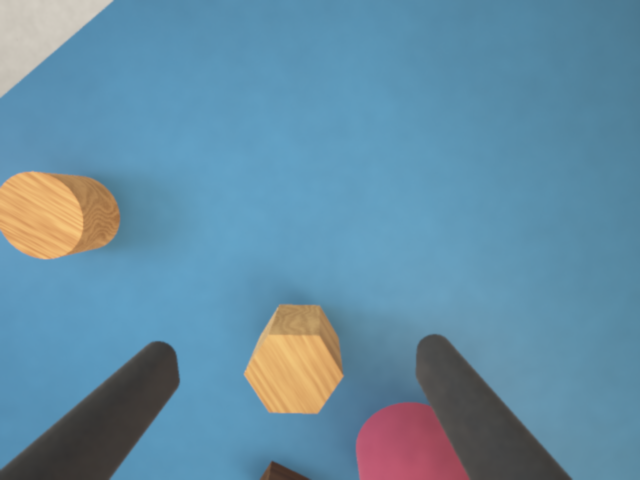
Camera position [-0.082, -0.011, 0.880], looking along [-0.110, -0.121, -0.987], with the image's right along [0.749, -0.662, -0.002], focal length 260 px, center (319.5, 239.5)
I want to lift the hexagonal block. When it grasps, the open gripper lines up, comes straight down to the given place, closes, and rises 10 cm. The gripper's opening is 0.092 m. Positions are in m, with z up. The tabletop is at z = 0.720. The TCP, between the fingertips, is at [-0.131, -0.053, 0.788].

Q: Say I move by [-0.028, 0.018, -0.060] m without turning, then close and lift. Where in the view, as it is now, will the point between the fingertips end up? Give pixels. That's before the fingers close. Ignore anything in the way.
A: [253, 310]

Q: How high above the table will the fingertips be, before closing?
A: 0.008 m

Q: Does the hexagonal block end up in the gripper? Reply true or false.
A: false
